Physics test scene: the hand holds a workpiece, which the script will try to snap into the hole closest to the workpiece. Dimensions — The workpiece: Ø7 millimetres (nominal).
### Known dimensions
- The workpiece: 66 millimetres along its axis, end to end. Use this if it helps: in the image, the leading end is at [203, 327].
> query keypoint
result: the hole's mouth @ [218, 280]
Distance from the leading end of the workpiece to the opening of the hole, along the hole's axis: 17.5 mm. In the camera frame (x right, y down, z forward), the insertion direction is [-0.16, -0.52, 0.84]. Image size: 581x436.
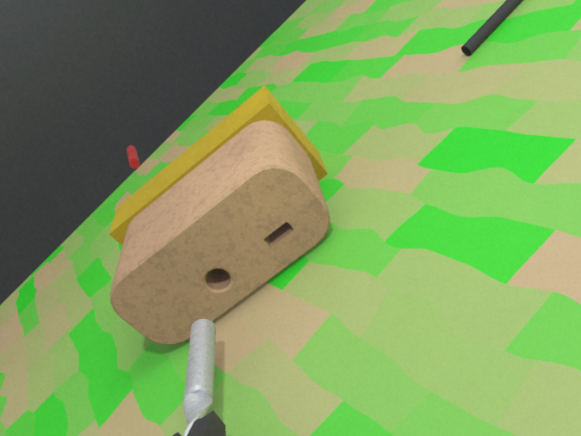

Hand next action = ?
Move the workpiece 4.1 mm to the right and 5.0 mm toward the viewer. Then guide it straight in.
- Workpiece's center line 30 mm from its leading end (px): [198, 398]
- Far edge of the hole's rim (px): [217, 291]
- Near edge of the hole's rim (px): [218, 269]
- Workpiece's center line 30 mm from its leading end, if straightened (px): [201, 399]
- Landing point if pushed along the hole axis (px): [204, 294]
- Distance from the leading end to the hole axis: 6.5 mm
